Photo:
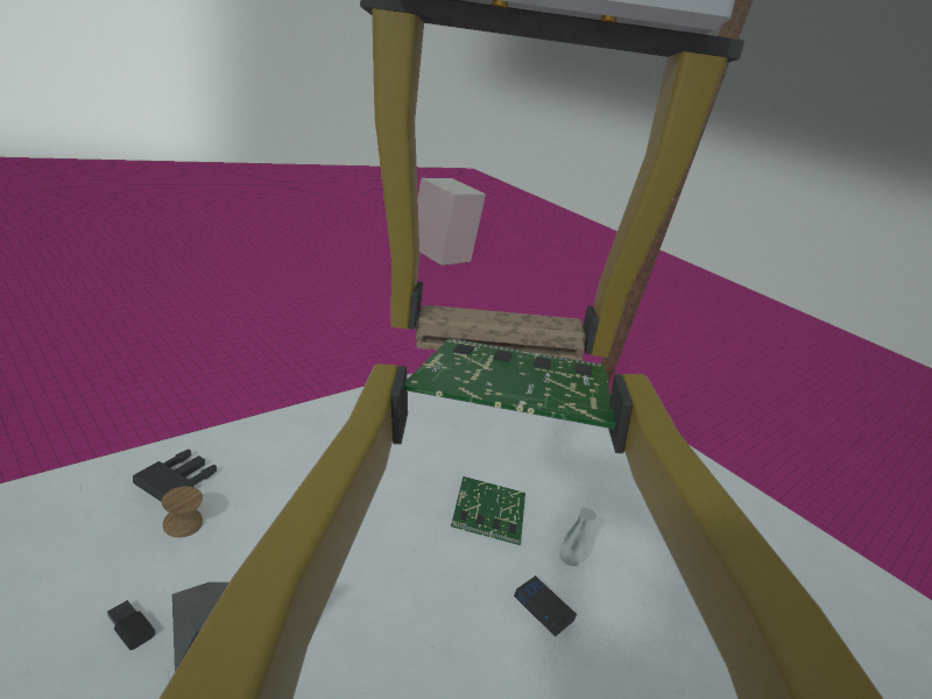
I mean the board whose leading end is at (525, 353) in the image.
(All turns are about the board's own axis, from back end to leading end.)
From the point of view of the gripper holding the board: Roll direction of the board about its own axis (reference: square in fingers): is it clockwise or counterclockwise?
clockwise
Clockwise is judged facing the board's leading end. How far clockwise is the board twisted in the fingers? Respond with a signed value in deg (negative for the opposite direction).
-6
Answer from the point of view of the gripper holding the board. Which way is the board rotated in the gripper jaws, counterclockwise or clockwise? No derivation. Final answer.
clockwise
